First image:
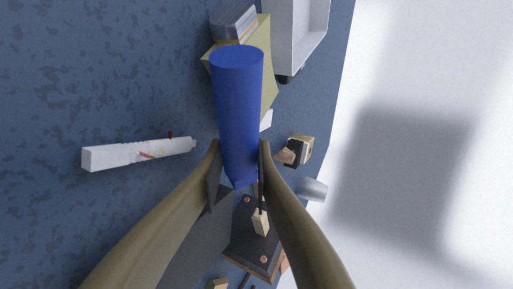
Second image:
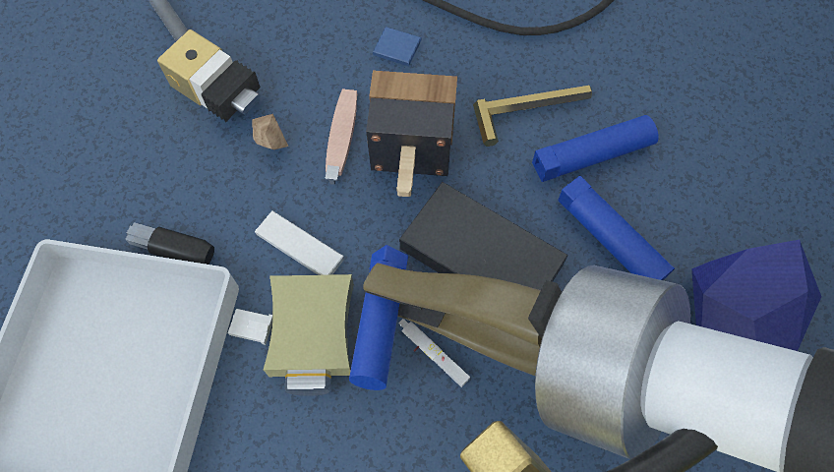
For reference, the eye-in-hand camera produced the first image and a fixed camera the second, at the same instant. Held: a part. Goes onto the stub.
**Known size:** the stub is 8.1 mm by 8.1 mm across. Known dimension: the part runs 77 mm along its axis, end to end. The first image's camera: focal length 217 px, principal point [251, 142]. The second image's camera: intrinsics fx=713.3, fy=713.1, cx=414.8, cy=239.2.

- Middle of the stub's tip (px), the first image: [258, 213]
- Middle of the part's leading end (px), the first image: [241, 176]
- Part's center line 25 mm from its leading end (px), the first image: [240, 150]
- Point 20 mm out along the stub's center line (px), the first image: [254, 199]
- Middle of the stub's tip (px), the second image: [403, 194]
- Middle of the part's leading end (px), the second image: [390, 254]
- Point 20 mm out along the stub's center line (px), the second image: [400, 226]
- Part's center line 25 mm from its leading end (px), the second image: [383, 293]
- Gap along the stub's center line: 33.7 mm
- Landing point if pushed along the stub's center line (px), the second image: [396, 201]
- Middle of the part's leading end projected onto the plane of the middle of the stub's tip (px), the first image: [249, 202]
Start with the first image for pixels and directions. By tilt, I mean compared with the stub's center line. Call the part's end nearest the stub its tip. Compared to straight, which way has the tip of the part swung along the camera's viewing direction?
Away from the camera
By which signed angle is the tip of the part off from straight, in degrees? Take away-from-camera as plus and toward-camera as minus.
+4°
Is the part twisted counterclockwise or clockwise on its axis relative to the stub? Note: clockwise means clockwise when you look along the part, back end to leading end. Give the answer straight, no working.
Clockwise
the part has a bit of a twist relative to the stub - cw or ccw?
cw
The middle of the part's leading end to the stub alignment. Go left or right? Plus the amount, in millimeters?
4.3 mm right
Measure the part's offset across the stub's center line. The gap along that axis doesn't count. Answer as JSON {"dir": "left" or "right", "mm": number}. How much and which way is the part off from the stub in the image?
{"dir": "left", "mm": 4.3}
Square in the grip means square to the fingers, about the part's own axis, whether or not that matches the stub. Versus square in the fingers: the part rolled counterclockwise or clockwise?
Counterclockwise
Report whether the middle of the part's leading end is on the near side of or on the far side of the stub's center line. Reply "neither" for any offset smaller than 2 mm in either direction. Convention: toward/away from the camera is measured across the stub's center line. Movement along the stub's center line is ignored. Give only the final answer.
Far side
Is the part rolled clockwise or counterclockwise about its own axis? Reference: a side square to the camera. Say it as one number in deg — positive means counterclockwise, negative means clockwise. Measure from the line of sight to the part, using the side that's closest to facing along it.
24
